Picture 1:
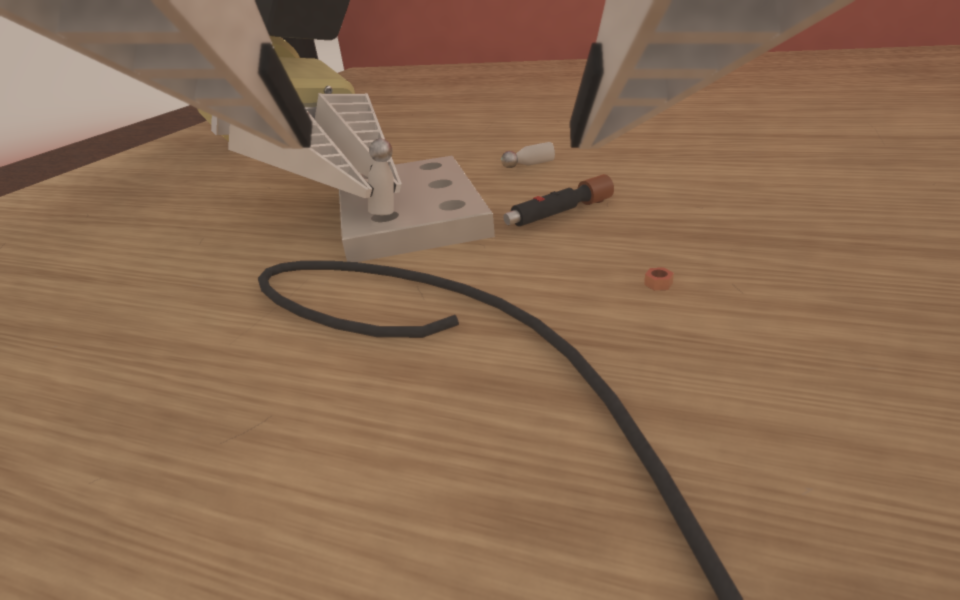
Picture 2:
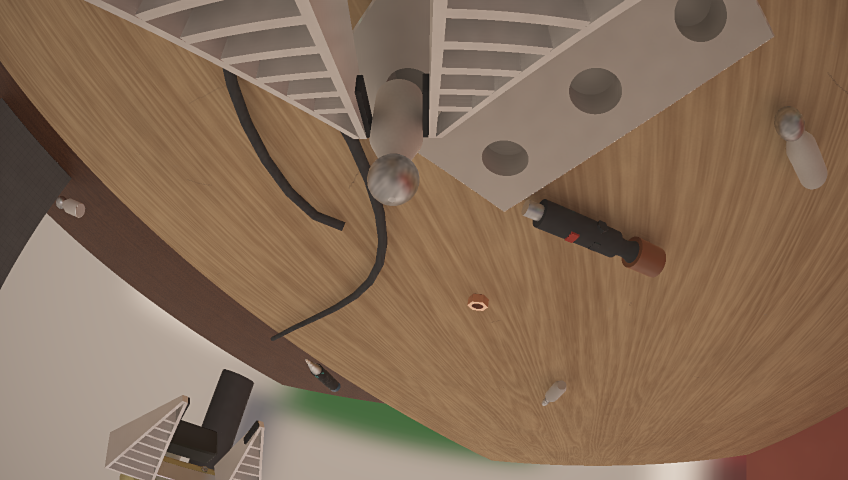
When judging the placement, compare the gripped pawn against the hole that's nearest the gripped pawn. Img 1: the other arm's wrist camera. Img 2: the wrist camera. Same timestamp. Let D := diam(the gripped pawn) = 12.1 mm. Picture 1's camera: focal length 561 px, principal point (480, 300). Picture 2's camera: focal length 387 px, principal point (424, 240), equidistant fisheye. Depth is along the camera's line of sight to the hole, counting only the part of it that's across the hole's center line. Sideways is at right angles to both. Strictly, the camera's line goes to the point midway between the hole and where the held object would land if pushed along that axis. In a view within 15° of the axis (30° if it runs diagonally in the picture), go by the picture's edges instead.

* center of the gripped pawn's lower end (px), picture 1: (380, 212)
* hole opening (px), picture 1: (385, 216)
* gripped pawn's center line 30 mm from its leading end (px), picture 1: (380, 149)
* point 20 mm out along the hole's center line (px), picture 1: (377, 177)
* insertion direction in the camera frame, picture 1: [0.09, 0.85, 0.52]
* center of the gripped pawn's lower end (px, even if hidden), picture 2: (399, 97)
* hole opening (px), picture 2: (410, 90)
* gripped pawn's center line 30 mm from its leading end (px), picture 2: (393, 182)
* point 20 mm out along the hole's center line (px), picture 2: (391, 136)
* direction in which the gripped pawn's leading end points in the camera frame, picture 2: [0.00, -0.83, 0.55]
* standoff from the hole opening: 3.3 mm
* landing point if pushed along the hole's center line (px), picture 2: (402, 90)
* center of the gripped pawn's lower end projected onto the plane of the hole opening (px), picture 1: (381, 218)

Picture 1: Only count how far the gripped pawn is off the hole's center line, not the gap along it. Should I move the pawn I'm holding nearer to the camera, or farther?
I should move it farther.

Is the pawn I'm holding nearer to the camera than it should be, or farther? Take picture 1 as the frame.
It's nearer than it should be.

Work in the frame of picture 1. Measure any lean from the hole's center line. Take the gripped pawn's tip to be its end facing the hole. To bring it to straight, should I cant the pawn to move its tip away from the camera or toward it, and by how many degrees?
Tip away from the camera, 4.8°

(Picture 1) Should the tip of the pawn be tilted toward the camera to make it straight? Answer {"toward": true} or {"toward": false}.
{"toward": false}

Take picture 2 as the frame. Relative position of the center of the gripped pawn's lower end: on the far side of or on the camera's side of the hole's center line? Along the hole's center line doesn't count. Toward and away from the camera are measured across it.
far side
